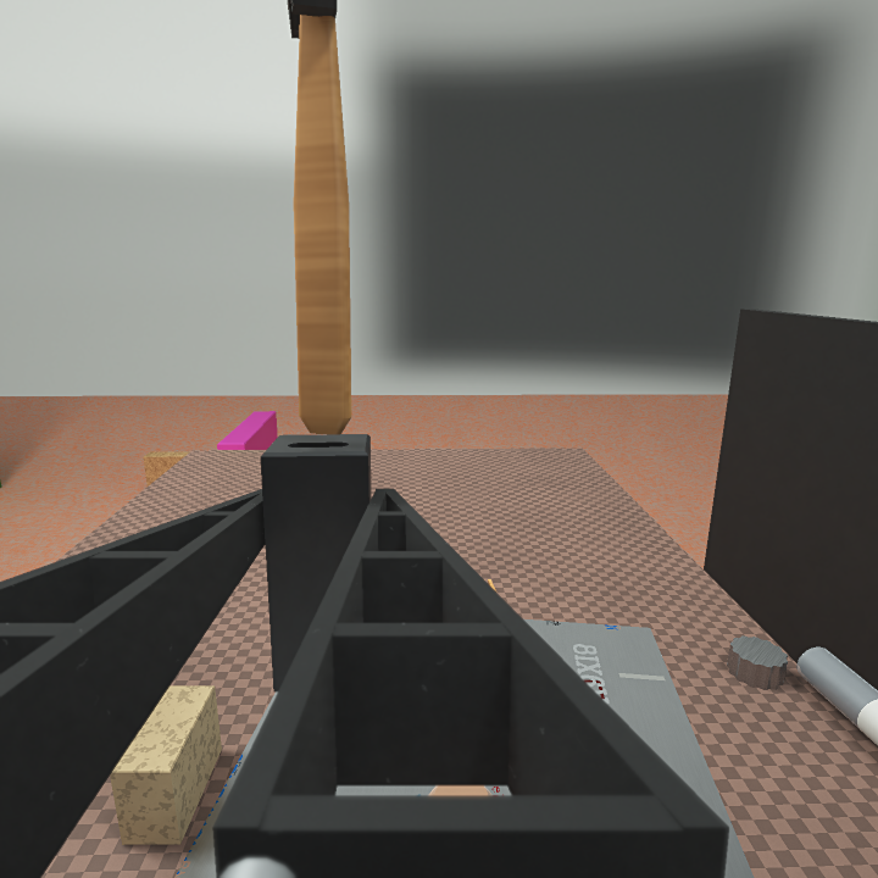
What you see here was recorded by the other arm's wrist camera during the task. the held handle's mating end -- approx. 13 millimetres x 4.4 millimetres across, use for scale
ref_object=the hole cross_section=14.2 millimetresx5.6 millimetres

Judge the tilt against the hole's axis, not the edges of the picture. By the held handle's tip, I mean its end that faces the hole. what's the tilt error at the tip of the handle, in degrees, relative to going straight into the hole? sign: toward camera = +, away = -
+2°
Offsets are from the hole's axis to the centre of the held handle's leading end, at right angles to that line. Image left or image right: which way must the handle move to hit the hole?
Image left
